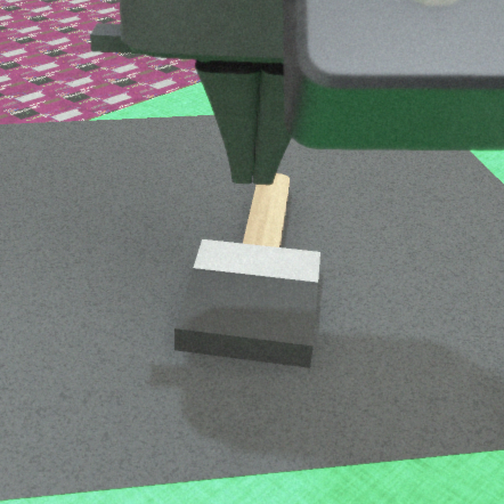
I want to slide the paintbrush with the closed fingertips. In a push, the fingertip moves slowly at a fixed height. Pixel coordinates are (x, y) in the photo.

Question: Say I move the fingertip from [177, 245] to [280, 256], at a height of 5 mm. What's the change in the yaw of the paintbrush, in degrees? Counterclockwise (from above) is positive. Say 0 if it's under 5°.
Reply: -30
